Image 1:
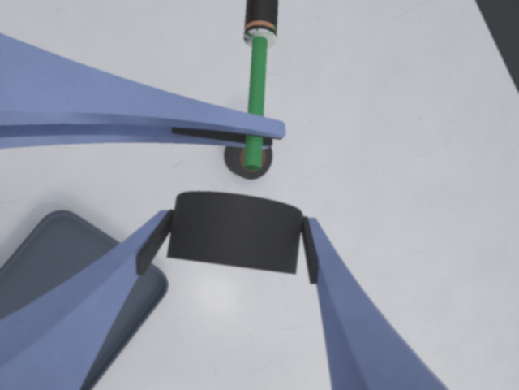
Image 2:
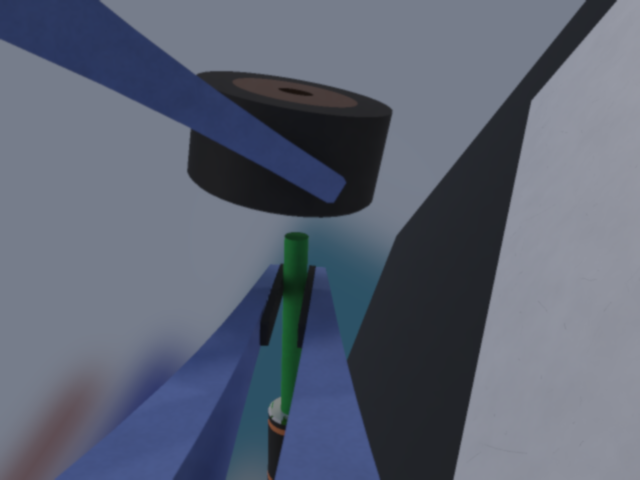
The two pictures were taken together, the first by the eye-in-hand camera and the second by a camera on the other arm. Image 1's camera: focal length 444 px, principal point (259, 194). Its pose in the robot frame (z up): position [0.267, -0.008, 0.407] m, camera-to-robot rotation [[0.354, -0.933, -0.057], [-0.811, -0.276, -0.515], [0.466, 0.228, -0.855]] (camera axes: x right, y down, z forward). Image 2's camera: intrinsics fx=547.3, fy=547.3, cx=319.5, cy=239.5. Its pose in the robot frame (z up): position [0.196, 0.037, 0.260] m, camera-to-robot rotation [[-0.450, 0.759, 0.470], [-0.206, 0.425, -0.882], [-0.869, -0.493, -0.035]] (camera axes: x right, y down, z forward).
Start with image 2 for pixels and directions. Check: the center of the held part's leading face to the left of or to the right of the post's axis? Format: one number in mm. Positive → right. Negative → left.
-4.1
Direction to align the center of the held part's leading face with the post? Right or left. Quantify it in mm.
4.1 mm right
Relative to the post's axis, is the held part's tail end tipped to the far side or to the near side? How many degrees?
2 deg to the near side
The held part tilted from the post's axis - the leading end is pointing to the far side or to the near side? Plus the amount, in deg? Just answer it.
2 deg to the far side
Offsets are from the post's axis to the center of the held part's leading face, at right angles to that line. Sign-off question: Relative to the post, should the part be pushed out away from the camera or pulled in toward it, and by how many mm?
Out away from the camera, 5.2 mm
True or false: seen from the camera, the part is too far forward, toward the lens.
True
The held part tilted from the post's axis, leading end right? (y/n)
No
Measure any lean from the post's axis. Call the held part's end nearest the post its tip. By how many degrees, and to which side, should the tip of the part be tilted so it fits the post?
7° to the right
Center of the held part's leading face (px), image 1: (240, 204)
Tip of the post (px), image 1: (252, 167)
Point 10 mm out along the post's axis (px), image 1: (250, 193)
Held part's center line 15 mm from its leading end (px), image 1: (234, 246)
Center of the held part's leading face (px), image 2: (281, 182)
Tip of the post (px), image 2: (296, 236)
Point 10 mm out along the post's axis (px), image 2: (297, 199)
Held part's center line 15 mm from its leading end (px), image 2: (291, 121)
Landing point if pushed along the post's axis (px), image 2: (280, 243)
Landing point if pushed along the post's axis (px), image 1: (242, 162)
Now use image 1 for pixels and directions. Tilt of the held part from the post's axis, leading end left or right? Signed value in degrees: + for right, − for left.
4
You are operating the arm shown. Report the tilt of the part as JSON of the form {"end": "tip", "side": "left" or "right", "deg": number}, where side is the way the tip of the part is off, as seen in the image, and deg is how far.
{"end": "tip", "side": "right", "deg": 4}
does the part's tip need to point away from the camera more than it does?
yes
